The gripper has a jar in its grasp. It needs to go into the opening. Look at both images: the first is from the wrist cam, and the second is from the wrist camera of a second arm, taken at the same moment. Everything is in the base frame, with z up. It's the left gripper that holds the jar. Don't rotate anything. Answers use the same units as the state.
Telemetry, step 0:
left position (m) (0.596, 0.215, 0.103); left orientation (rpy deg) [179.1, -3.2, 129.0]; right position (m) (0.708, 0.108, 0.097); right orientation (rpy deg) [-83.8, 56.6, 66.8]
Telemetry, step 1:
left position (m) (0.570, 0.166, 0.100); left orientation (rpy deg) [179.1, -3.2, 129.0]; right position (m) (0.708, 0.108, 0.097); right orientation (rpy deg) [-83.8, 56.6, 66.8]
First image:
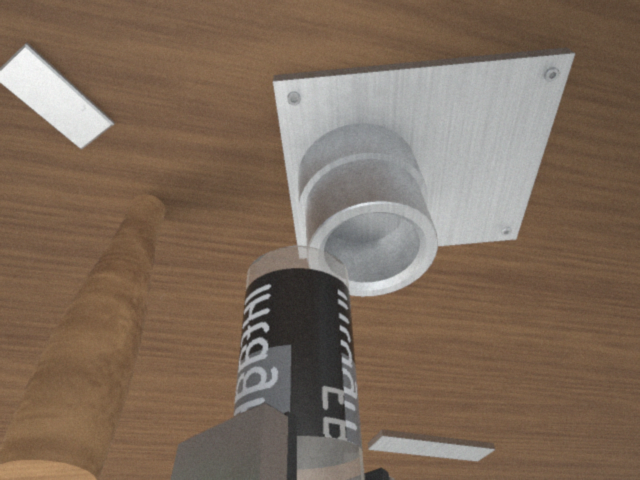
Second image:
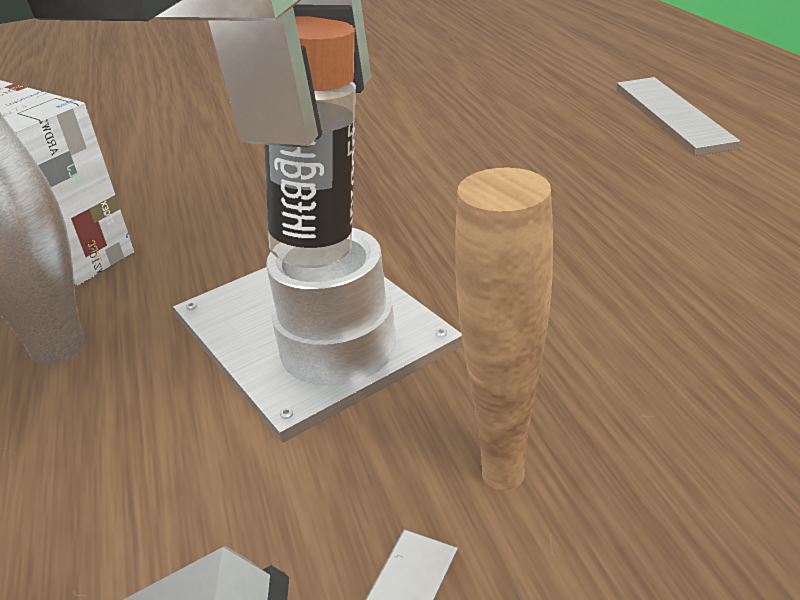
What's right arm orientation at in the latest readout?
[-83.8, 56.6, 66.8]
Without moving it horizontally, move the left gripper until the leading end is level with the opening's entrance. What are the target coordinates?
(0.570, 0.166, 0.083)
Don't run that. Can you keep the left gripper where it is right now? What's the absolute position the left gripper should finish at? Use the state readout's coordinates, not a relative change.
(0.570, 0.166, 0.100)
